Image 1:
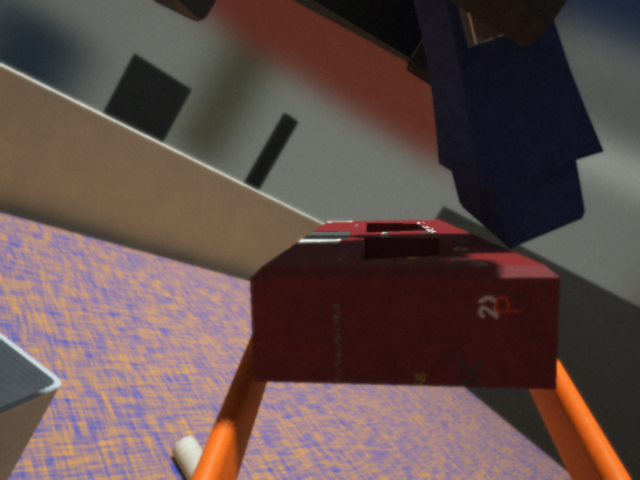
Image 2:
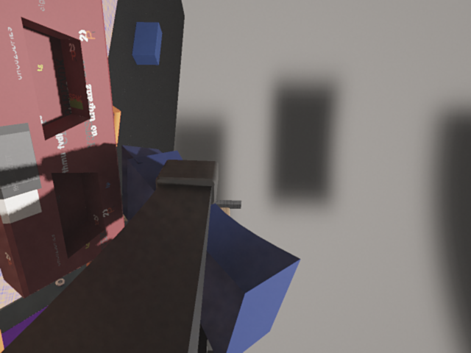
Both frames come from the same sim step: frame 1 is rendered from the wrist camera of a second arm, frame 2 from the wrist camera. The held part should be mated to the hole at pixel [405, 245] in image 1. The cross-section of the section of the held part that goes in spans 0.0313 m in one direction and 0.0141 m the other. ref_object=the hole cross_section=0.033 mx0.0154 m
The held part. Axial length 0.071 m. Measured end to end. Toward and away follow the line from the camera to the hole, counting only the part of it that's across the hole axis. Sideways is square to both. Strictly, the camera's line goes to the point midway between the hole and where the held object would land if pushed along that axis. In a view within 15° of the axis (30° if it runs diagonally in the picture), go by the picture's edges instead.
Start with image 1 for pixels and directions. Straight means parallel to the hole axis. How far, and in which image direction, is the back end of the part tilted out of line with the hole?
13° to the left
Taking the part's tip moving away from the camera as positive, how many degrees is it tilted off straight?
15°
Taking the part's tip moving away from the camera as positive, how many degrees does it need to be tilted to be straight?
-15°
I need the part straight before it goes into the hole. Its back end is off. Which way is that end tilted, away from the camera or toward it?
Toward the camera.
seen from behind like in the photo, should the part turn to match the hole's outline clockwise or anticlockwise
clockwise
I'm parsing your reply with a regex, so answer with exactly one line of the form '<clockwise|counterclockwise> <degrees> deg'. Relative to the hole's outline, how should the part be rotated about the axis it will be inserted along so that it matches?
clockwise 2 deg
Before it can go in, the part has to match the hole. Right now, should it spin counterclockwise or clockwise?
clockwise
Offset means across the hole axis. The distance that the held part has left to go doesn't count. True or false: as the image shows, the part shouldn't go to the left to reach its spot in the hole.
False
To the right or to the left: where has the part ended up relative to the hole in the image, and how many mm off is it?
To the right, 20.0 mm
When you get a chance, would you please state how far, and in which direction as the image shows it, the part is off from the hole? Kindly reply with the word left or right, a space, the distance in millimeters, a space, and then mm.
right 20.0 mm
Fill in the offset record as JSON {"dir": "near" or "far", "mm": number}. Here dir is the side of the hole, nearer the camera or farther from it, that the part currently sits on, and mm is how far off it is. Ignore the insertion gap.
{"dir": "far", "mm": 11.4}
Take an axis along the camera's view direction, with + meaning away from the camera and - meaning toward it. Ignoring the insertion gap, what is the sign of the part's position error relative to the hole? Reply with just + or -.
+
